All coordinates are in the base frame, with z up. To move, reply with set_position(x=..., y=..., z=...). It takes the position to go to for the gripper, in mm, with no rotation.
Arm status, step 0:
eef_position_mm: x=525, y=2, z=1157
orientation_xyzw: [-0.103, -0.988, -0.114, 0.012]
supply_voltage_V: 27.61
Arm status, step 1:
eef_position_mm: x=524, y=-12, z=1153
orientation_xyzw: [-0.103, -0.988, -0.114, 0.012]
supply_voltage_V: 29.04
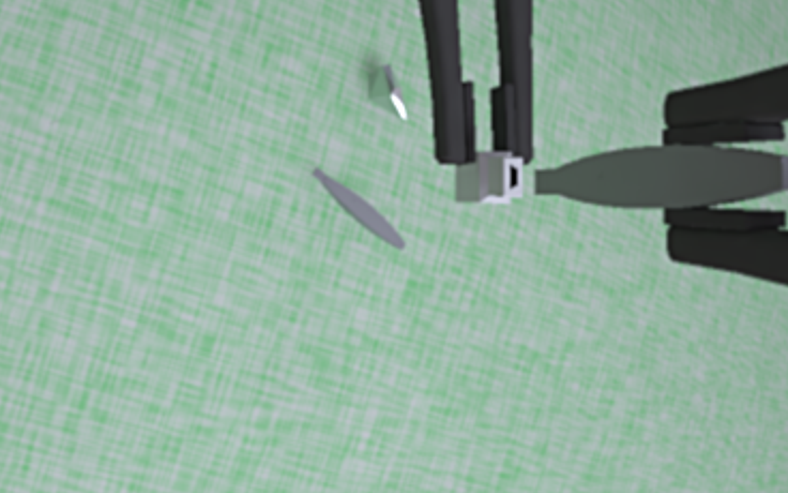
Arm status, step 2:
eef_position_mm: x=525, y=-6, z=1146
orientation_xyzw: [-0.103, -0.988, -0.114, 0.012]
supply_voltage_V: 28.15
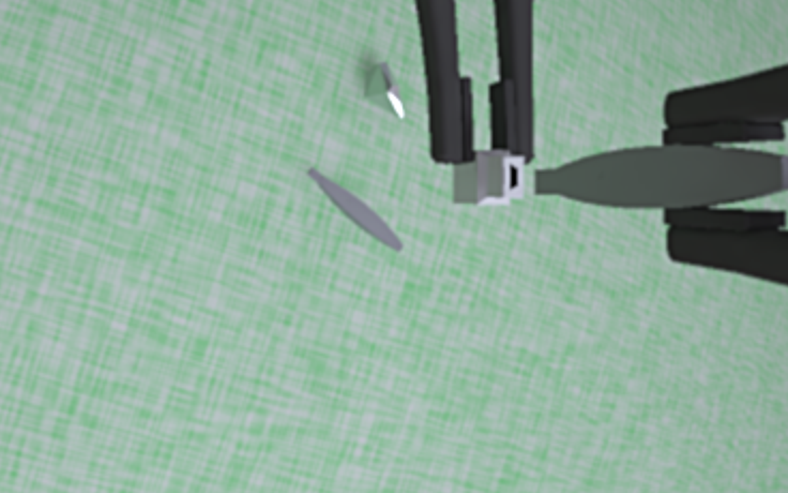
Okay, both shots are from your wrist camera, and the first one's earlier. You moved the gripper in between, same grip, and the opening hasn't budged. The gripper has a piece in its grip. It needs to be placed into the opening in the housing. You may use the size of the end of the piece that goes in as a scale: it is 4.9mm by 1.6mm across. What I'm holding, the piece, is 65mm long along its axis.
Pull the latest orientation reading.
[-0.103, -0.988, -0.114, 0.012]
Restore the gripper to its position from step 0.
set_position(x=525, y=2, z=1157)
